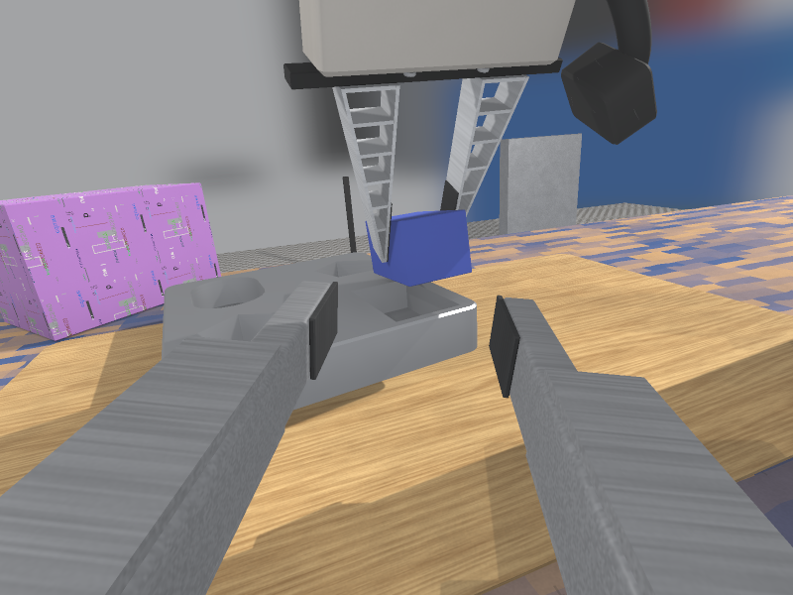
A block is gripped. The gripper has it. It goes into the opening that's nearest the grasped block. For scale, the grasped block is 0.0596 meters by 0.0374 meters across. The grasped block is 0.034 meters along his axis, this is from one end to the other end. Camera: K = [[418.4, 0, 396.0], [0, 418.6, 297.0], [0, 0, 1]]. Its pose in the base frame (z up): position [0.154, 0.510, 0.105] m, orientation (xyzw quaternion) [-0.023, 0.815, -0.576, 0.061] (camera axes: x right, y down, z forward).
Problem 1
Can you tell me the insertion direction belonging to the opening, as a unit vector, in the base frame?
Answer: [0.00, 0.00, -1.00]
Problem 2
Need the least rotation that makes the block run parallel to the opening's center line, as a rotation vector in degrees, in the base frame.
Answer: [-5, -5, 0]
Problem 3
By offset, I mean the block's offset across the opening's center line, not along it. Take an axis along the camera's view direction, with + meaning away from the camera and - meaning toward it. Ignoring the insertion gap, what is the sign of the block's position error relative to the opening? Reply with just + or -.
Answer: +
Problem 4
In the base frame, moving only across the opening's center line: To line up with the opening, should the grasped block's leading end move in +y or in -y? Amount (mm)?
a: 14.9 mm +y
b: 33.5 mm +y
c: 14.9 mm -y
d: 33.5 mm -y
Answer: a
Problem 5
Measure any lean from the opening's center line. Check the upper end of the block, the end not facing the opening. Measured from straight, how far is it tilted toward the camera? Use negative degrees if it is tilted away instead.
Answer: -5.3°
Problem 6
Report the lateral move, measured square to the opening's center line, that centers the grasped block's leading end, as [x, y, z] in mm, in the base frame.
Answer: [9.4, 14.9, 0.0]
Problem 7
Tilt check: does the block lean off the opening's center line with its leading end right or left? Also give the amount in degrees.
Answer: 4.5° right
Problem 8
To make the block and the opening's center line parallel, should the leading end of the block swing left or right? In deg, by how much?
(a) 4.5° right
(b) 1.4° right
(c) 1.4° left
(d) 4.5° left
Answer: d
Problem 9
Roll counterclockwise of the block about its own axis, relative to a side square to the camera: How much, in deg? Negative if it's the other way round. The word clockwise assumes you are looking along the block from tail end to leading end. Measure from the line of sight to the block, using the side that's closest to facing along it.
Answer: 22.6
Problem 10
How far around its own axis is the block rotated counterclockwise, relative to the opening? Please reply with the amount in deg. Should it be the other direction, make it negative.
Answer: -5.8
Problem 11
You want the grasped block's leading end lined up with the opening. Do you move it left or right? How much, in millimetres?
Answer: 10.8 mm left
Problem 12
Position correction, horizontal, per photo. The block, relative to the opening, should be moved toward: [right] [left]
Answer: Left
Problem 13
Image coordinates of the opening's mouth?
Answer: (401, 297)
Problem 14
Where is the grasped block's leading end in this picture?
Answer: (418, 272)
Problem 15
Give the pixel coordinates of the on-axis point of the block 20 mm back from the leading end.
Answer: (414, 239)
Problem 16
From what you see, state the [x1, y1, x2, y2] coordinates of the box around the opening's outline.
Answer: [350, 279, 460, 322]
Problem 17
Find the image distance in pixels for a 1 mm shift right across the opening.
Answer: 1.7
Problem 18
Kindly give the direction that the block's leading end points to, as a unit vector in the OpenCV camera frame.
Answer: [0.15, 0.96, 0.24]
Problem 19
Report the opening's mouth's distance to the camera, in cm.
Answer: 23.9 cm
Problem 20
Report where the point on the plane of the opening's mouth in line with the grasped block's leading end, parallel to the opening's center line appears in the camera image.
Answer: (419, 288)
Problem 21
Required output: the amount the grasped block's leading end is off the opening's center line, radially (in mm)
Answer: 17.6
